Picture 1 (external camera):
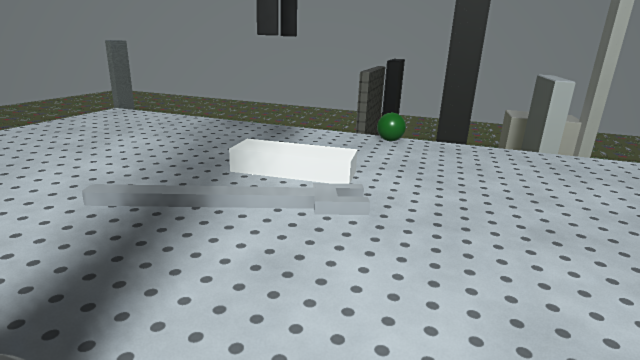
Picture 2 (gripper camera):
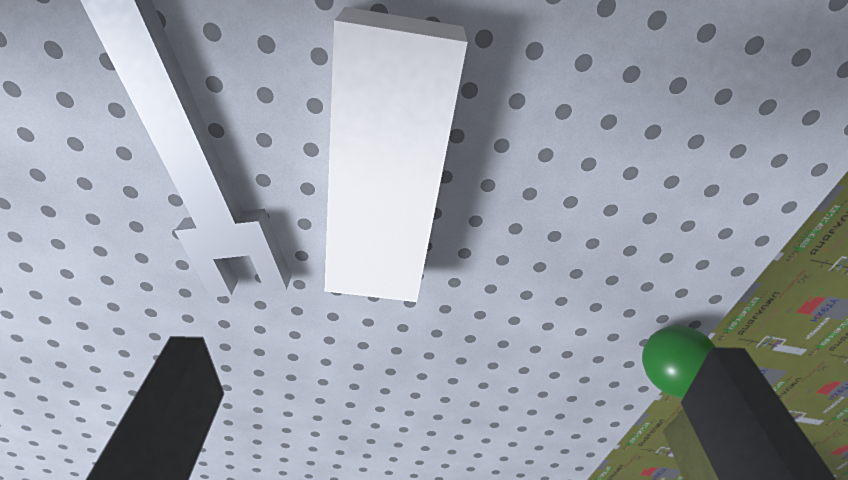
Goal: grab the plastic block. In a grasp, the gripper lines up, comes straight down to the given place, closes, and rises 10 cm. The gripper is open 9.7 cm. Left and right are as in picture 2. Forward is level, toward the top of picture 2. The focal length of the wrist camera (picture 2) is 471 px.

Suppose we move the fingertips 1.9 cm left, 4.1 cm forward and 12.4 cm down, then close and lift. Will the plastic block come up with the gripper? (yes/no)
yes
